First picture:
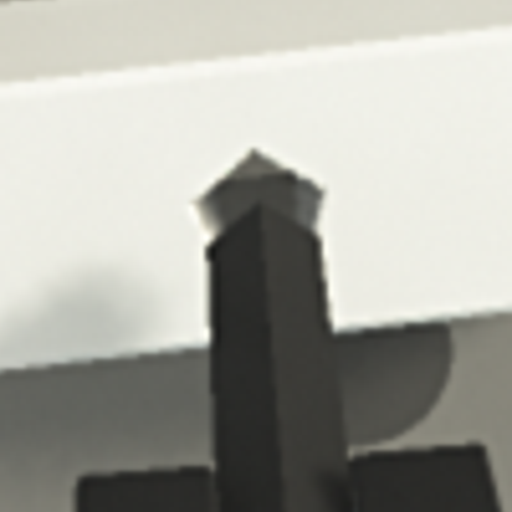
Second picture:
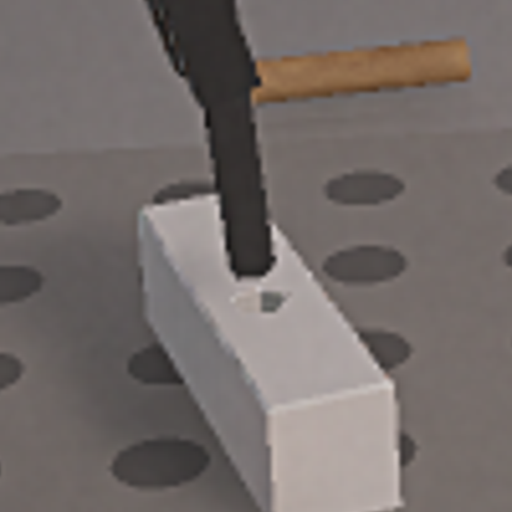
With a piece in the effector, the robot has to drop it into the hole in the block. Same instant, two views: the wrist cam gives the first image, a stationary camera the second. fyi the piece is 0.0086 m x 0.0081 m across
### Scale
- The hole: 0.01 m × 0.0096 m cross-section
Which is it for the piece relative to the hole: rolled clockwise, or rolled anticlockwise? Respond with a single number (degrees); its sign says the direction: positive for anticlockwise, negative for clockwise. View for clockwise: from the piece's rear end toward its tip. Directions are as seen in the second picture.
-2
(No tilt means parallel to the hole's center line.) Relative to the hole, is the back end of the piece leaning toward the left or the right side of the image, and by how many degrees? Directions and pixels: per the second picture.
Toward the left side, 4 degrees
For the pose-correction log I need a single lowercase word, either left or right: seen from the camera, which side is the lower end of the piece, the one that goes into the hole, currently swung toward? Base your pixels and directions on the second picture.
right
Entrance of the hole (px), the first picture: (260, 218)
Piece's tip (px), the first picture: (264, 257)
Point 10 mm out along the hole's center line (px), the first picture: (266, 263)
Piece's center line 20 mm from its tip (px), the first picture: (274, 378)
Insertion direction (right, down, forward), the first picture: [-0.07, -0.46, 0.89]
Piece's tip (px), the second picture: (252, 269)
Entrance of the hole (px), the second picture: (258, 301)
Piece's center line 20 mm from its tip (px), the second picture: (236, 169)
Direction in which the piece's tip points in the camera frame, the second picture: [0.10, 0.91, 0.39]
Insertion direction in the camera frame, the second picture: [0.02, 0.92, 0.38]
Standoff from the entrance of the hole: 6.5 mm
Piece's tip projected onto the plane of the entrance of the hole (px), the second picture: (254, 301)
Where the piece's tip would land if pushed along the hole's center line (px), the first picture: (260, 227)
